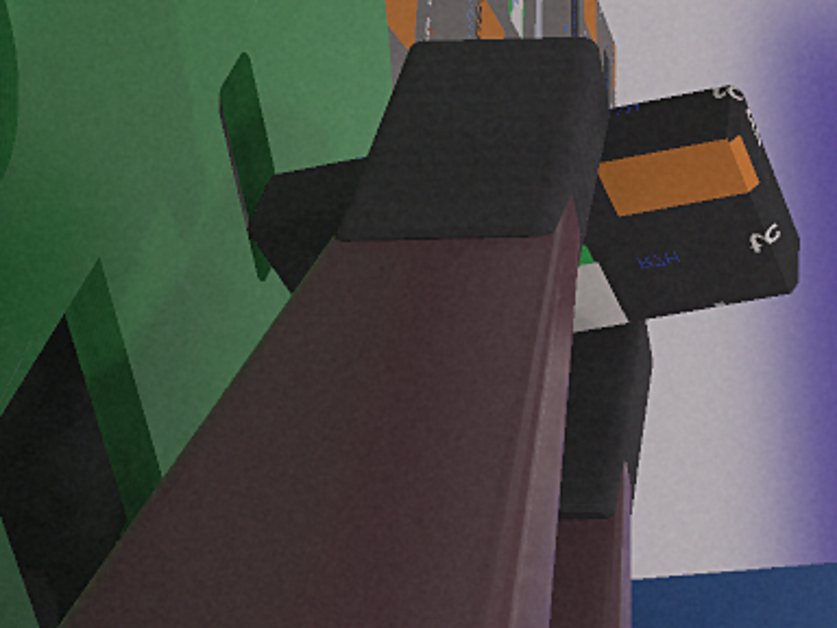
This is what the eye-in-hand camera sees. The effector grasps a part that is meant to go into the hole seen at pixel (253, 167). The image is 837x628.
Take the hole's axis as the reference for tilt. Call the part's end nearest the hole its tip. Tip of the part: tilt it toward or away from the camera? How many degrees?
Toward, 12°

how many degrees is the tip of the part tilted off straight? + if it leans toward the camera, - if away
-12°

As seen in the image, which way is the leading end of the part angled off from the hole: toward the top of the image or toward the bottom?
bottom

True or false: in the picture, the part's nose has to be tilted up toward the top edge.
True

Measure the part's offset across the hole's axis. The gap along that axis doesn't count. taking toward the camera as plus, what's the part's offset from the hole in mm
+13.6 mm

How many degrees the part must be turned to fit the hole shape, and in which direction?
9° clockwise

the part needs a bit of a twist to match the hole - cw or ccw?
cw

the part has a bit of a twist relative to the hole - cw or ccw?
ccw

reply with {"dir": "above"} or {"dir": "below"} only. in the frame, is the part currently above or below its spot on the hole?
{"dir": "below"}

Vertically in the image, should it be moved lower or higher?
Higher
